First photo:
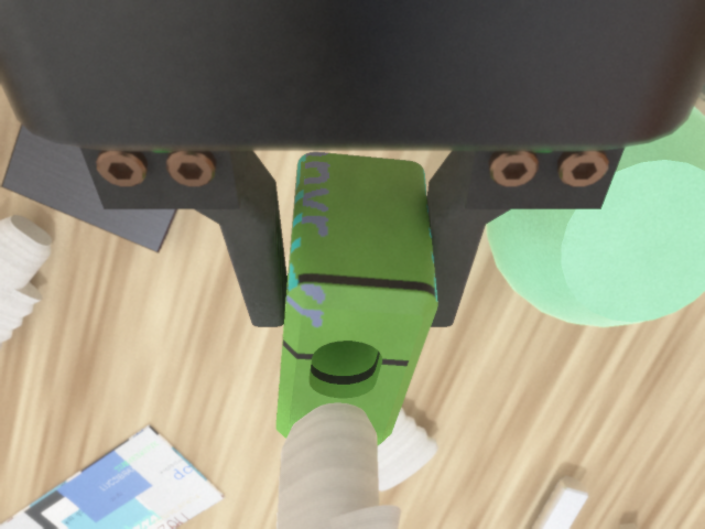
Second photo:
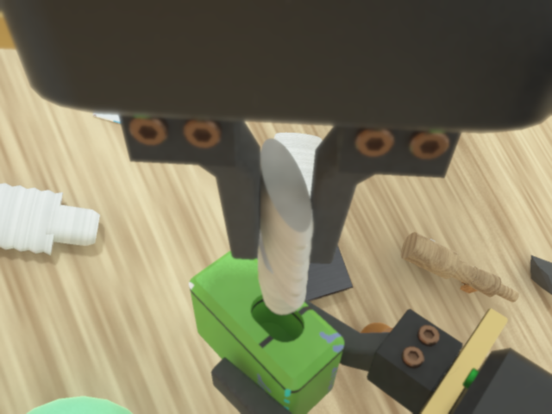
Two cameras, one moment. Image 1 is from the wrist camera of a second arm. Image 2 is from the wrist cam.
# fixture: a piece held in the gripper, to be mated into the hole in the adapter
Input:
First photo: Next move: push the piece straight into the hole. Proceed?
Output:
No. Turn the piece 29° counterclockwise, as seen from its tail end. Shift the piece 2.1 mm right and 1.2 mm towards the camera. Then push it straight in.
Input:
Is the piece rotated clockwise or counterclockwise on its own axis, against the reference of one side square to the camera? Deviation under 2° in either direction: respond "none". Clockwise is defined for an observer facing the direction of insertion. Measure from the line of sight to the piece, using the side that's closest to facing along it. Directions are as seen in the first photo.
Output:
Clockwise
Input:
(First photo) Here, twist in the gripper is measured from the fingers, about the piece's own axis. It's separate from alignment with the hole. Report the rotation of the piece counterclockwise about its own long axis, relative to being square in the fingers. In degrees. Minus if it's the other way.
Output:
+17
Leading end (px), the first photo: x=328, y=423
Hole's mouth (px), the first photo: x=344, y=371
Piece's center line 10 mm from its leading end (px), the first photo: x=327, y=495
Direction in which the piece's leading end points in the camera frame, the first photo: [-0.01, -0.76, 0.65]
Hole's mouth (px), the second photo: x=277, y=316
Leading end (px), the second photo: x=280, y=293
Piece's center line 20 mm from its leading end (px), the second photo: x=282, y=244
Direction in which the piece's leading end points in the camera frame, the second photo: [-0.02, 0.65, 0.76]
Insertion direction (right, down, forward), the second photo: [-0.02, 0.65, 0.76]
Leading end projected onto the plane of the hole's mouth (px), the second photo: x=279, y=308
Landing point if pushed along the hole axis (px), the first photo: x=329, y=375
